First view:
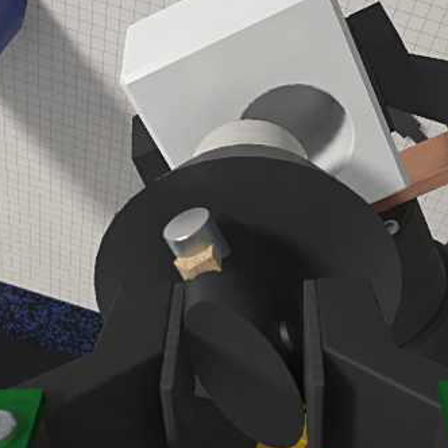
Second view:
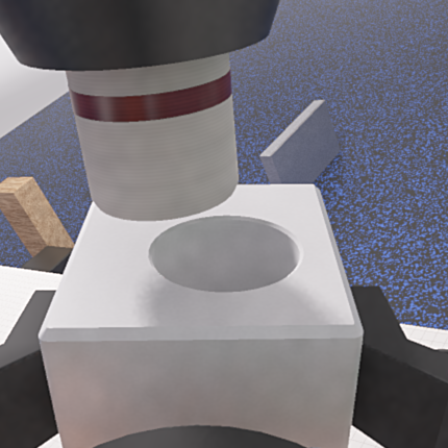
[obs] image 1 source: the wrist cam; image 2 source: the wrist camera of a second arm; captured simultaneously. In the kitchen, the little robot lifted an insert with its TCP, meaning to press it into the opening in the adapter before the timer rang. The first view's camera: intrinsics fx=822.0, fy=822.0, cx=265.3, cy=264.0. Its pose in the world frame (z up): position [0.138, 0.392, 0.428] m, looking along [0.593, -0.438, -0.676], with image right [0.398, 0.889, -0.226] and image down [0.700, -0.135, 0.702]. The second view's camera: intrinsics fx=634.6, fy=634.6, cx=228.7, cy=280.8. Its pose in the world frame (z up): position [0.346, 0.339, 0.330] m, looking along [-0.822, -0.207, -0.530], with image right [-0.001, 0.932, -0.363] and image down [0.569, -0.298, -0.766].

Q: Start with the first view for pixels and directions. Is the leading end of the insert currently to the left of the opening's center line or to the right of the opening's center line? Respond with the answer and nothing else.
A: Left
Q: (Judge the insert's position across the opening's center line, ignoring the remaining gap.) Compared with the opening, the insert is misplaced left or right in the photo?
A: Left
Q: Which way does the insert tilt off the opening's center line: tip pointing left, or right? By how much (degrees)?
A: Right, 5°
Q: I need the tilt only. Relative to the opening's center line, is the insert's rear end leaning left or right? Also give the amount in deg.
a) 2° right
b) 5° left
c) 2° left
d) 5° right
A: b
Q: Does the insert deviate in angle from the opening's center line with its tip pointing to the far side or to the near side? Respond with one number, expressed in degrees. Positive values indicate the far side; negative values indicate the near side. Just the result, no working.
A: 1
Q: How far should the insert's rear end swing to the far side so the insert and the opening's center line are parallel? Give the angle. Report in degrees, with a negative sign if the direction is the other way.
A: 1
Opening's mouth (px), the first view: [294, 141]
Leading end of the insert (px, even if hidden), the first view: [250, 171]
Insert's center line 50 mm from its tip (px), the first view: [248, 302]
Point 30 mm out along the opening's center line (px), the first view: [310, 205]
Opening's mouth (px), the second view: [225, 249]
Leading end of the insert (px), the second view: [166, 191]
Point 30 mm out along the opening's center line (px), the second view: [223, 96]
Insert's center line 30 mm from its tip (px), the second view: [142, 24]
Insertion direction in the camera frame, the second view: [0.01, 0.85, 0.53]
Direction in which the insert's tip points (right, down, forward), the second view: [0.08, 0.86, 0.50]
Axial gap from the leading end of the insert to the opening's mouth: 11.1 mm
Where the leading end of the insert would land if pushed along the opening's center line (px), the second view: [169, 242]
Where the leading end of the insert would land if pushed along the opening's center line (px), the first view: [247, 149]
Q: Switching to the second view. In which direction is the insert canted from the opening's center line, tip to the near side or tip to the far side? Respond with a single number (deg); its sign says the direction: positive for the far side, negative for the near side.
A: -2
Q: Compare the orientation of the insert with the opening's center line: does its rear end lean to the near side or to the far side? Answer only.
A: Far side
